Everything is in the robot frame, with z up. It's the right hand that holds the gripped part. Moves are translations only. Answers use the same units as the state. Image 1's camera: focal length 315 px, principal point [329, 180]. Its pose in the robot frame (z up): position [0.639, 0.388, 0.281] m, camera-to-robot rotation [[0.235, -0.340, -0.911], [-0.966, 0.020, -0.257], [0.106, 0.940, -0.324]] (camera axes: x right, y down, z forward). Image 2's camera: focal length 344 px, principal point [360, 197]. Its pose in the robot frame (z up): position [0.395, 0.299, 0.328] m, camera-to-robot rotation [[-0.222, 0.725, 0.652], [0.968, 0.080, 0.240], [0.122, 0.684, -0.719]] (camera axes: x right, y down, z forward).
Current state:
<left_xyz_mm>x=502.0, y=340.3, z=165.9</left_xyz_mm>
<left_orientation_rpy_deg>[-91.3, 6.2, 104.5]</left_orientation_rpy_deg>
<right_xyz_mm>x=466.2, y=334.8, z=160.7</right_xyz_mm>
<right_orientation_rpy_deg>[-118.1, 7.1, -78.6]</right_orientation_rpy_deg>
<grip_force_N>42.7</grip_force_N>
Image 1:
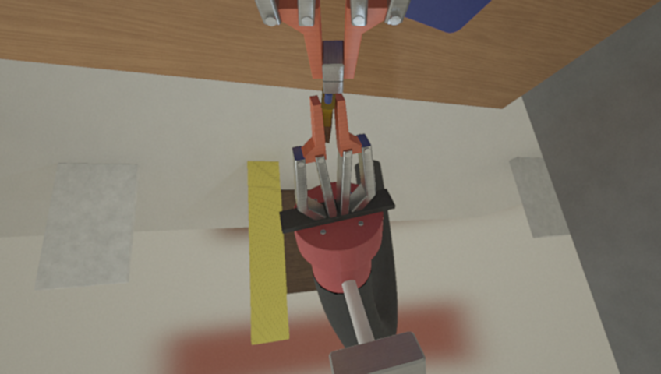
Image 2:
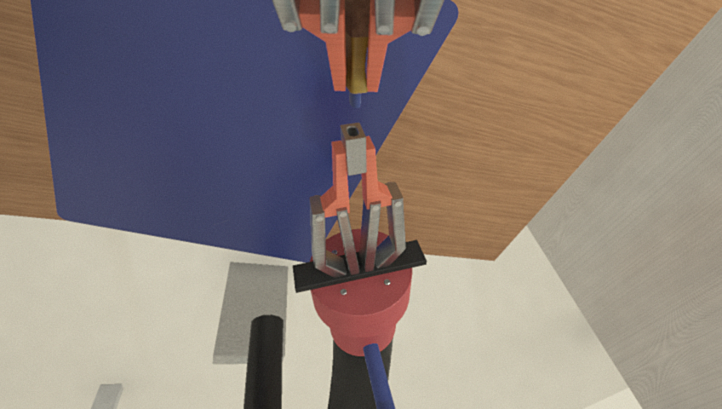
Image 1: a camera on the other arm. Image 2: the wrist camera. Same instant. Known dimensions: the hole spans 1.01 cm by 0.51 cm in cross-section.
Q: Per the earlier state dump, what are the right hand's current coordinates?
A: x=466.2, y=334.8, z=160.7

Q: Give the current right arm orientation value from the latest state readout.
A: [-118.1, 7.1, -78.6]
